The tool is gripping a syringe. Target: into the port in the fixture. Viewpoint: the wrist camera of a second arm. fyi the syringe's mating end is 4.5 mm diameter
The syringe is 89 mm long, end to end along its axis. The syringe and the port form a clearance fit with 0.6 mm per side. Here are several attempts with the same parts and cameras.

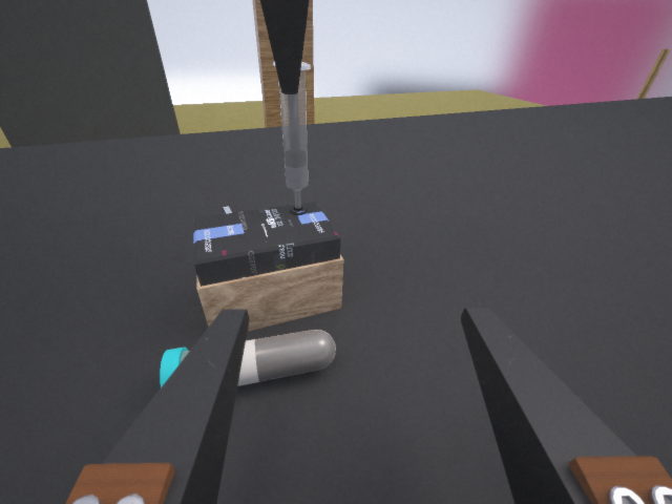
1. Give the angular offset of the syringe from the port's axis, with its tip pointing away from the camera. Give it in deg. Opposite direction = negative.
0
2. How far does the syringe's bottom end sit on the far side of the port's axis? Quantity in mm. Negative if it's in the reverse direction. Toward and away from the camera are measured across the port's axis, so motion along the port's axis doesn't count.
0
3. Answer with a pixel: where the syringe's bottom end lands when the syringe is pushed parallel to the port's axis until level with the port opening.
[298, 208]

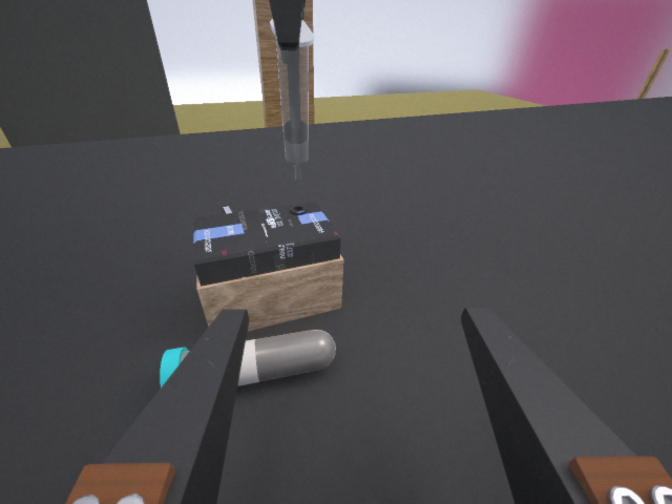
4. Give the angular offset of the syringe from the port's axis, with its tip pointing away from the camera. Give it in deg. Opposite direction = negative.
18
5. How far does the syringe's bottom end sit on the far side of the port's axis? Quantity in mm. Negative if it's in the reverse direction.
3
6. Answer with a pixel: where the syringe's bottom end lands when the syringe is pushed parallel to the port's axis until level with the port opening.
[299, 205]

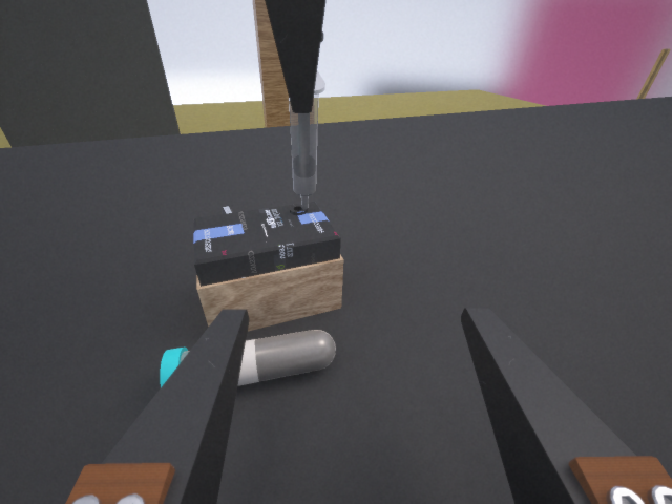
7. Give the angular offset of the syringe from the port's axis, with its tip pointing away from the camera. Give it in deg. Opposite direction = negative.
17
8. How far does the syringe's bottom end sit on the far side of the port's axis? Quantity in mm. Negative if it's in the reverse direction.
-3
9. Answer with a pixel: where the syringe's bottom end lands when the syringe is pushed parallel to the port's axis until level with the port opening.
[304, 210]

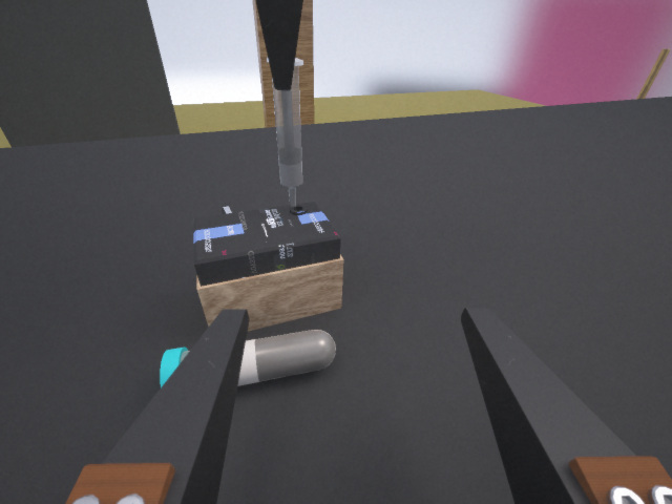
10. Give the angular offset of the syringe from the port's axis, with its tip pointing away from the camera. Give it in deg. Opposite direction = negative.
0
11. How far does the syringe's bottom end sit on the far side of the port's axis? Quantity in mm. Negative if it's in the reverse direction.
0
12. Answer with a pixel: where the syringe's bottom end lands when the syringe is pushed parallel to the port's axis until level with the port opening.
[293, 208]

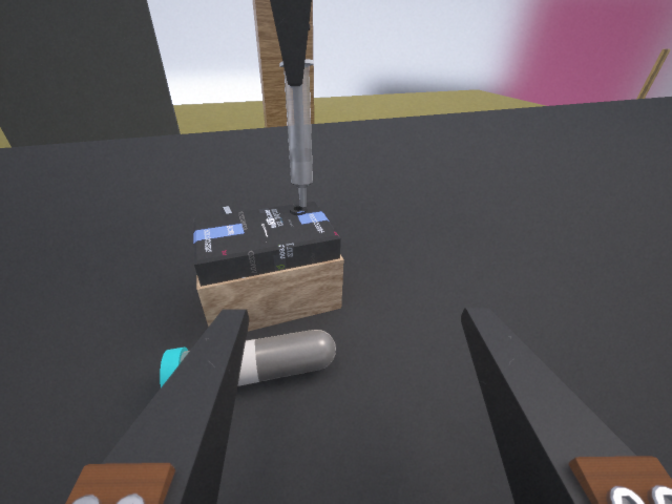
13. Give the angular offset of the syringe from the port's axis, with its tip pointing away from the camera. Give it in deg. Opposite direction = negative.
-11
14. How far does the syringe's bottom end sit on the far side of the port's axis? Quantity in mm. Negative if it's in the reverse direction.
0
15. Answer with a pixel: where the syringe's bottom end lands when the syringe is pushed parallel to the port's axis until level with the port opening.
[303, 208]

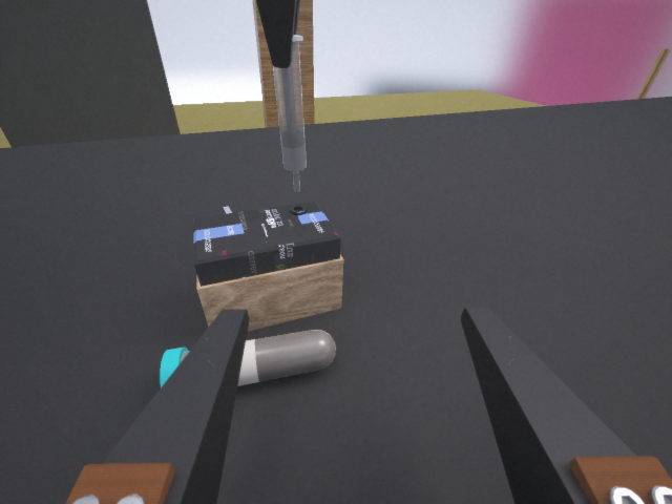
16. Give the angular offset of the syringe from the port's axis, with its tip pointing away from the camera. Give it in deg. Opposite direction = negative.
0
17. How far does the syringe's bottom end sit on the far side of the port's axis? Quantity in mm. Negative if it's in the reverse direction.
0
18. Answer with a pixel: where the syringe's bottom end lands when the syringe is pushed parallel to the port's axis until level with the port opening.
[298, 208]

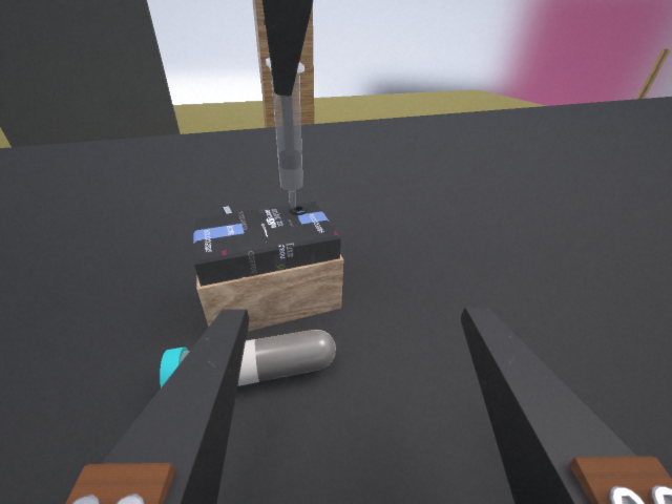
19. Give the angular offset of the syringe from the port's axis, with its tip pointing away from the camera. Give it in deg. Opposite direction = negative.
5
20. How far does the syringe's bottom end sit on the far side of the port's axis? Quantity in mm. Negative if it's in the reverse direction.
-1
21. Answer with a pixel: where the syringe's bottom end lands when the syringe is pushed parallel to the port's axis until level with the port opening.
[293, 209]
